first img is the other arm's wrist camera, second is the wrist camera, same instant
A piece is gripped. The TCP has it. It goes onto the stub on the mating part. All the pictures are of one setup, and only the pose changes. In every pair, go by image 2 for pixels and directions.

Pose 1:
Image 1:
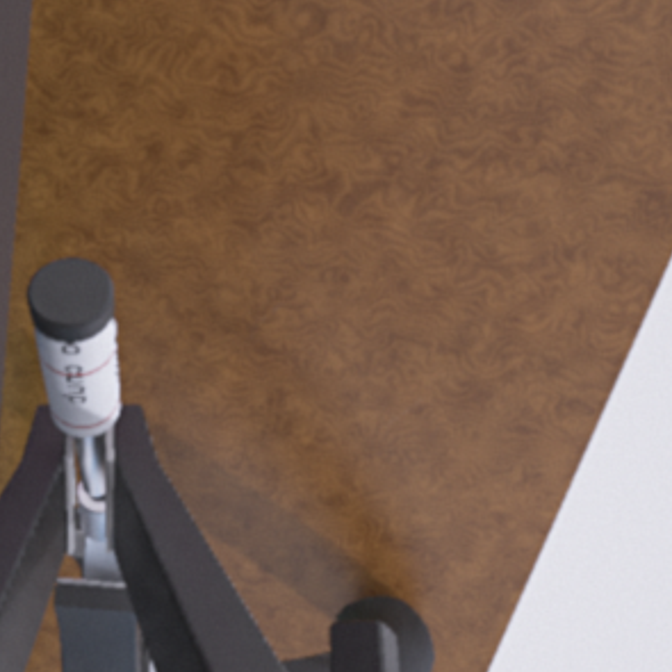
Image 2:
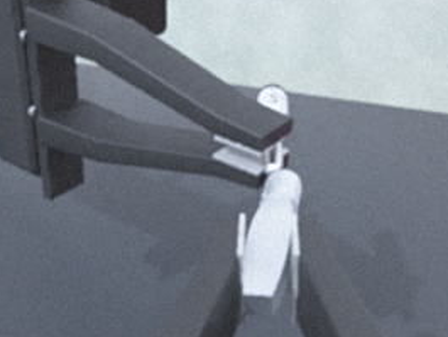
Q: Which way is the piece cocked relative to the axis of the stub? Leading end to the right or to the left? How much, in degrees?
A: 7 degrees right
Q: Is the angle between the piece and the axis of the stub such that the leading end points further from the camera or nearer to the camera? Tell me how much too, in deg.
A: 1 degree further
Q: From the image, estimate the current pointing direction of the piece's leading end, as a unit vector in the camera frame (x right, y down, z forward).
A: [0.13, -0.49, 0.86]
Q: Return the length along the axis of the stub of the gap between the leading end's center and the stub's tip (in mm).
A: 9.9

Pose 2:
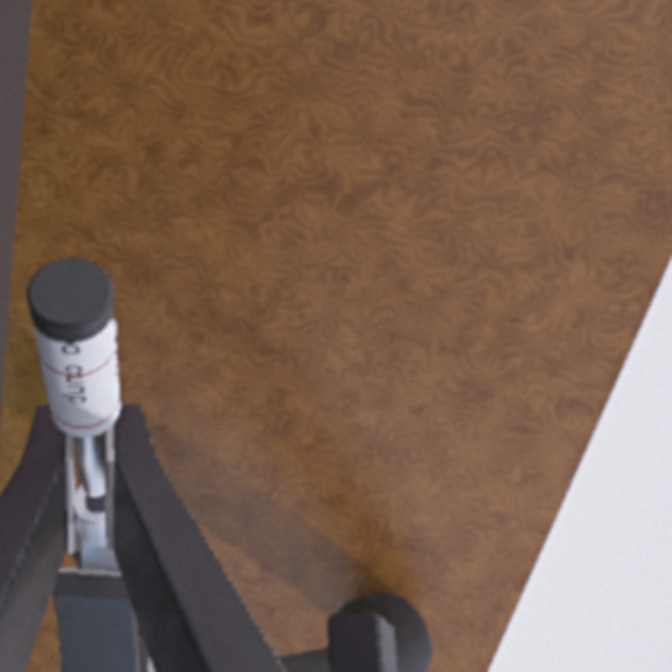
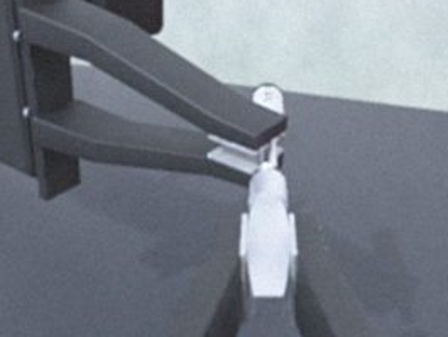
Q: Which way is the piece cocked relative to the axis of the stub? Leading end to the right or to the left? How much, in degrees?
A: 0 degrees
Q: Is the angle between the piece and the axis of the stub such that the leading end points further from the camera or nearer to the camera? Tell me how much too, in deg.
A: 0 degrees
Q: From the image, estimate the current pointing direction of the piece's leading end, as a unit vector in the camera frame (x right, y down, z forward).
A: [0.00, -0.50, 0.87]
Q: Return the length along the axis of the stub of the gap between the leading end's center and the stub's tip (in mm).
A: 8.9

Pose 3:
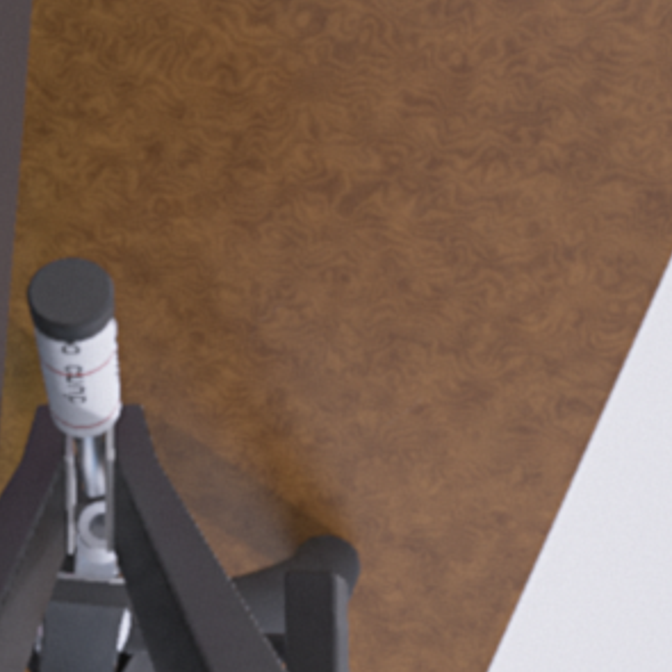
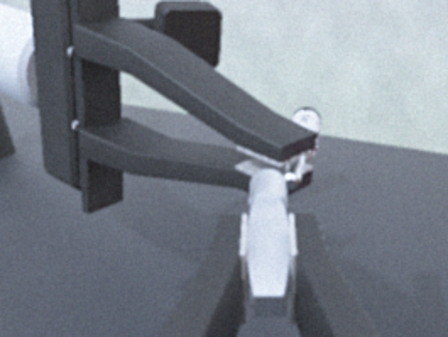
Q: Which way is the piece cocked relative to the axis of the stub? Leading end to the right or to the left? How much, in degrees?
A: 9 degrees left
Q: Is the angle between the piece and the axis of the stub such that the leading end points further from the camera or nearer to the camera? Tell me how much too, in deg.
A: 4 degrees nearer
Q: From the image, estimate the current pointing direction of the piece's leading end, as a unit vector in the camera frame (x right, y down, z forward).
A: [0.00, -0.50, 0.87]
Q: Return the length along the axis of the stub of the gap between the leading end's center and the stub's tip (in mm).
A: 7.1

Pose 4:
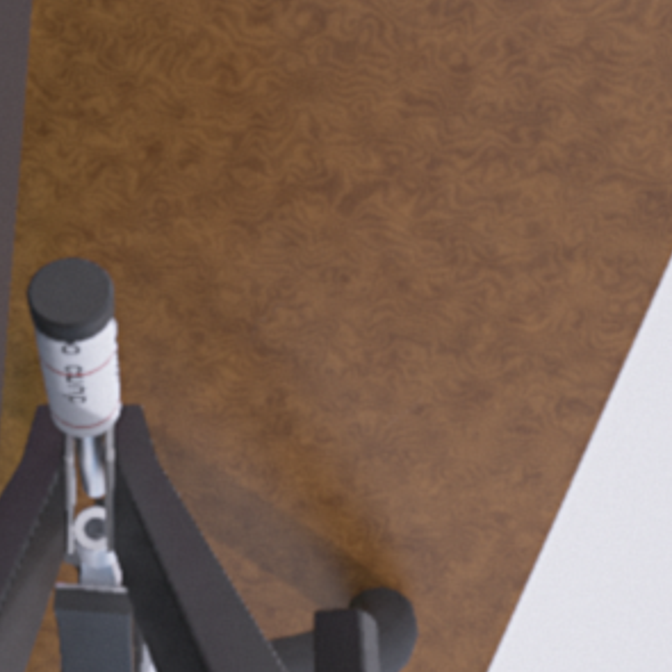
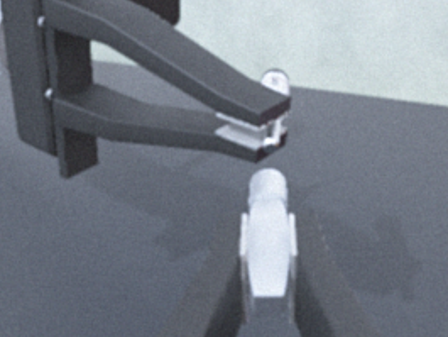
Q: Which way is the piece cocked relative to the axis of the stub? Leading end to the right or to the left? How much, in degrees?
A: 2 degrees left
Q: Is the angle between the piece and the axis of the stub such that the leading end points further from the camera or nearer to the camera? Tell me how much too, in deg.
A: 0 degrees
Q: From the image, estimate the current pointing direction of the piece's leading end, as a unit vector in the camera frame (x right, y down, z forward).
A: [0.00, -0.50, 0.87]
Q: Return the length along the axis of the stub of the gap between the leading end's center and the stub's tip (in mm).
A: 27.6

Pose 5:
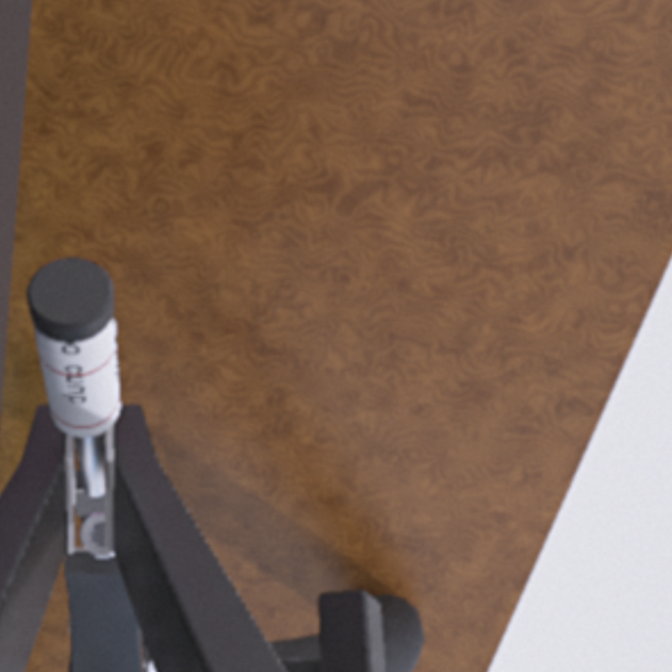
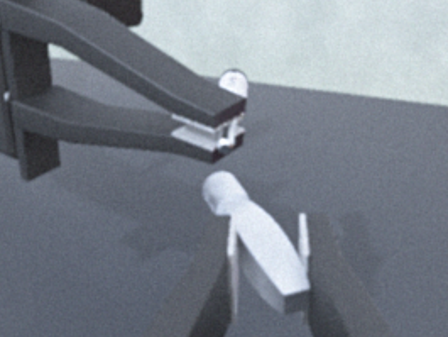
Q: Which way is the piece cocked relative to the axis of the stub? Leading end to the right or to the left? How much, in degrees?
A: 21 degrees left
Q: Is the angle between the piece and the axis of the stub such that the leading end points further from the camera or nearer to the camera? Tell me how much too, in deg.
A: 3 degrees further
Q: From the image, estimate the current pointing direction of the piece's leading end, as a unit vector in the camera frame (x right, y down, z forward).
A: [-0.35, -0.47, 0.81]
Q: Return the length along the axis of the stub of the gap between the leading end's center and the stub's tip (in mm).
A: 31.8
